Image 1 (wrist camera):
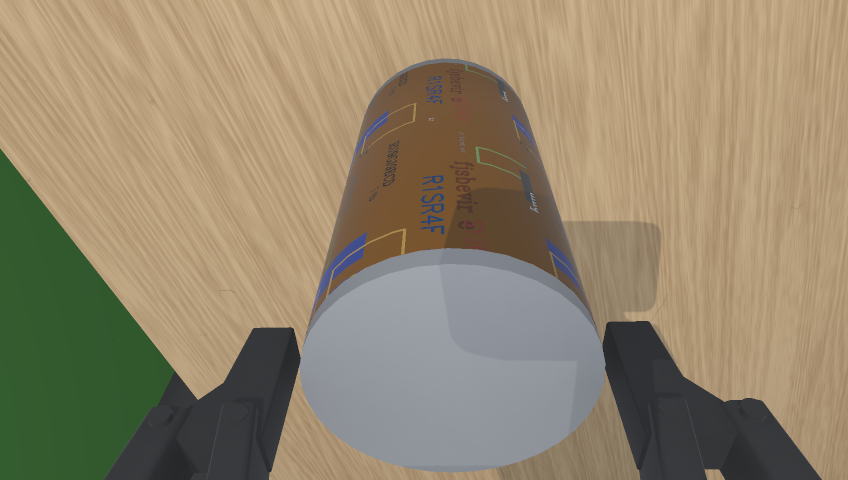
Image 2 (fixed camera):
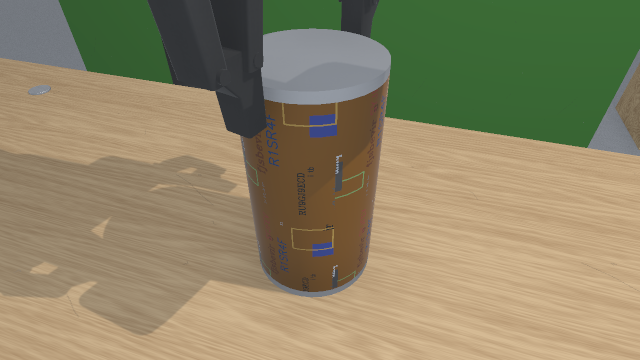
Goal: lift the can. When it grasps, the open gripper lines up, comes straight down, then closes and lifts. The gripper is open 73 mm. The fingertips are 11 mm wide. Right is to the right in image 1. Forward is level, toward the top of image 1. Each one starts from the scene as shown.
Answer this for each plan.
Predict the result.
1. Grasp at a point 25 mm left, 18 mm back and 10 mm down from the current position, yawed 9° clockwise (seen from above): A finger hits the can on the way in.
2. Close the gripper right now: It's held firmly, and lifts cleanly.
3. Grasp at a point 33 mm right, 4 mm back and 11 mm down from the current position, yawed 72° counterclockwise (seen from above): It slips out as the fingers close.
